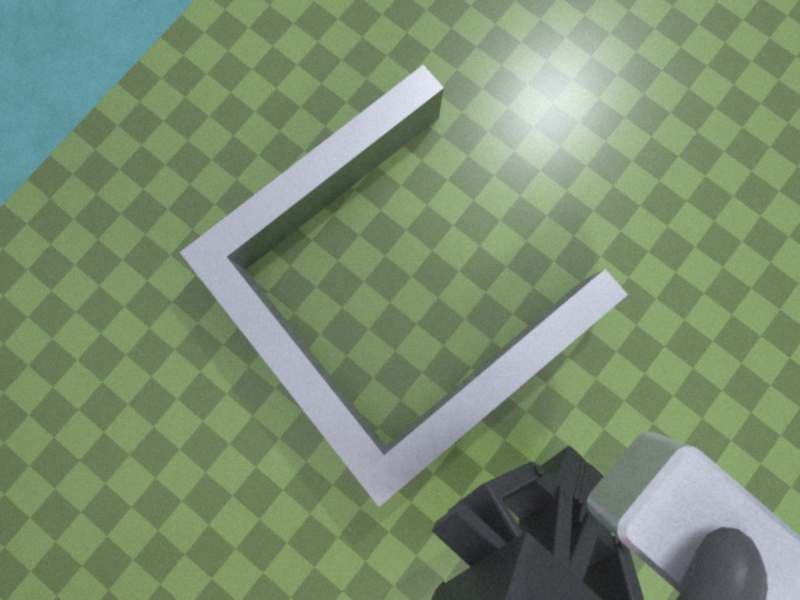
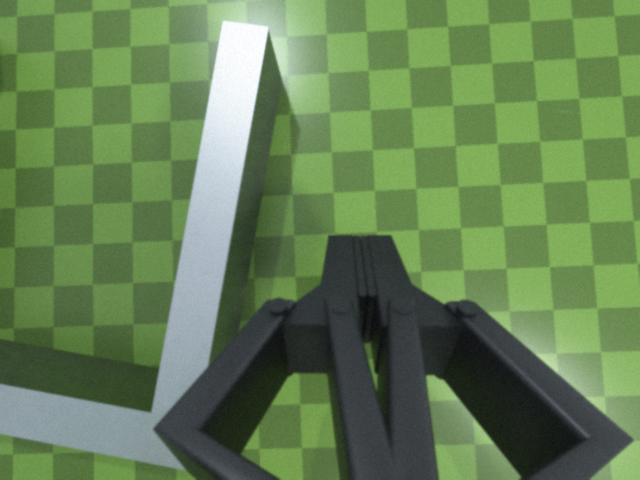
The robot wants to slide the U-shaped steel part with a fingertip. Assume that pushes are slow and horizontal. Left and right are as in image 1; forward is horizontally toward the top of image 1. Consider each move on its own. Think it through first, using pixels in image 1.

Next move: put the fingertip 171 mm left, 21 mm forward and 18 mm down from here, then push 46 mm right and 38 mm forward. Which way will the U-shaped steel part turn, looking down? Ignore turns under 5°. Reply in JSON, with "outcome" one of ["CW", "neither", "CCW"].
Center of mass: (372, 303)
Path: (226, 422) to (317, 348)
The line of the push goes through the center of mass.
That leaves almost no lever to turn it.
Answer: {"outcome": "neither"}

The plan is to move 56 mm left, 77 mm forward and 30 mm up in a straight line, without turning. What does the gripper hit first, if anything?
Path of the gripper's tip: (570, 471) to (456, 303)
Height above the table: 32 mm to 62 mm
Nothing is in the way.
Answer: Nothing
